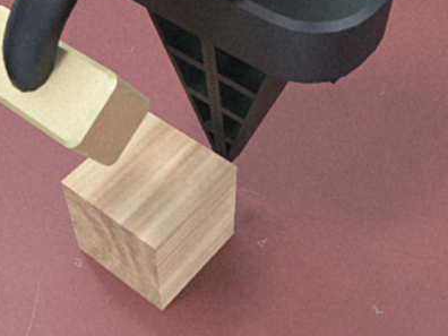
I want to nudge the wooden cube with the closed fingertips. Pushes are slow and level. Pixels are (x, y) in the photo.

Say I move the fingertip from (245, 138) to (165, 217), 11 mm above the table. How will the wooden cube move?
It slides along with almost no turn.
